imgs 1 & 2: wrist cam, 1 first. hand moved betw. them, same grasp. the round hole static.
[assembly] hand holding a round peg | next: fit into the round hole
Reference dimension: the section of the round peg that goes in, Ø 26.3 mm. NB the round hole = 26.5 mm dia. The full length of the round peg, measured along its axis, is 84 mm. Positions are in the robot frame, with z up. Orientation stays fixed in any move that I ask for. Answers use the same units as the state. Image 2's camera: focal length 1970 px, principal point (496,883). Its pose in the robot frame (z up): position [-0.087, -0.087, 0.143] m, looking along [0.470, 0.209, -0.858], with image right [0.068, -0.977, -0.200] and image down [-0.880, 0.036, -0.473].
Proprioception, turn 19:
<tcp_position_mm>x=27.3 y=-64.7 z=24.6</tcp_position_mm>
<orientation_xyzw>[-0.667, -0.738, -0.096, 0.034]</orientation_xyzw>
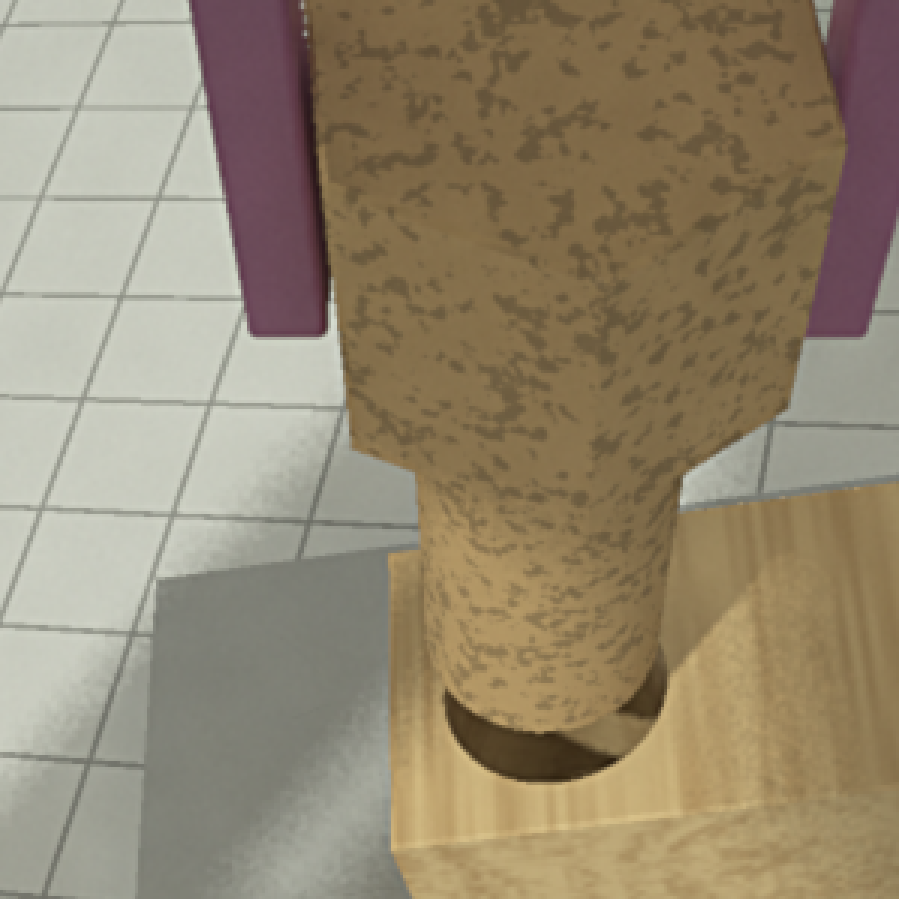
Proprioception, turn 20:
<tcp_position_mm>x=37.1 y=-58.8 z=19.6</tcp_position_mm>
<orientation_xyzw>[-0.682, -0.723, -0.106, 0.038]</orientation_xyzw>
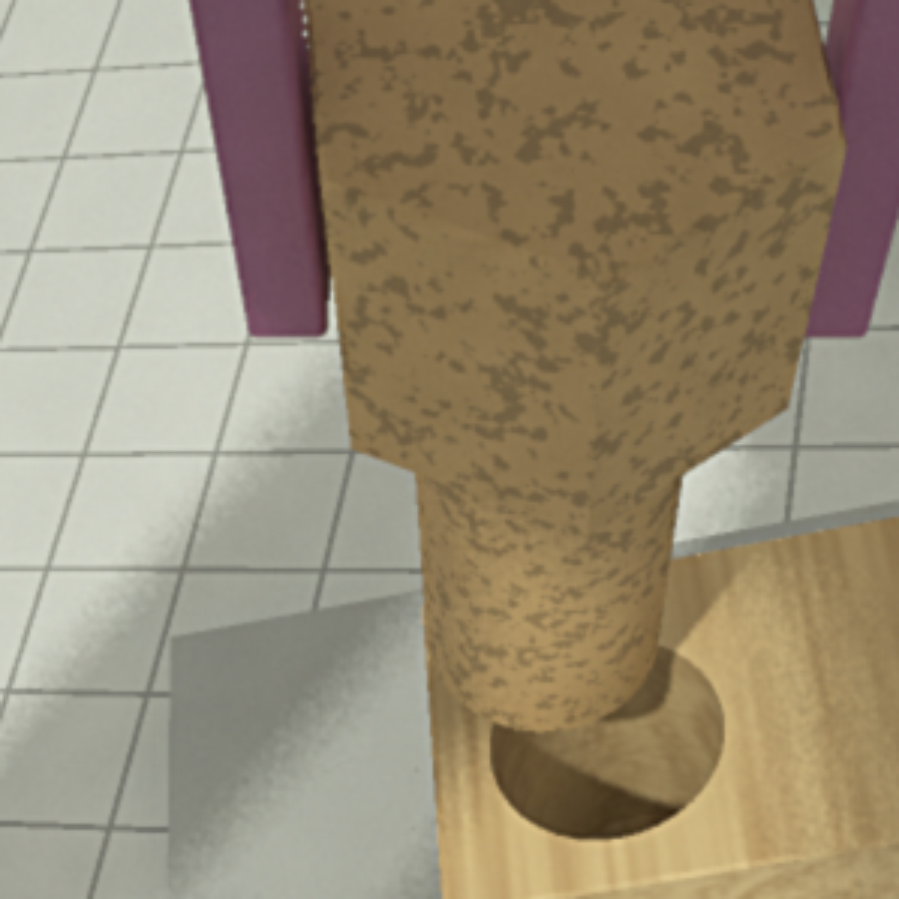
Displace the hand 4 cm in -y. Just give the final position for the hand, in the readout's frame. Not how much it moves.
x=37.1 y=-98.8 z=19.6
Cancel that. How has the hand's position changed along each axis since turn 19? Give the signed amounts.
x=9.8 y=5.9 z=-5.0
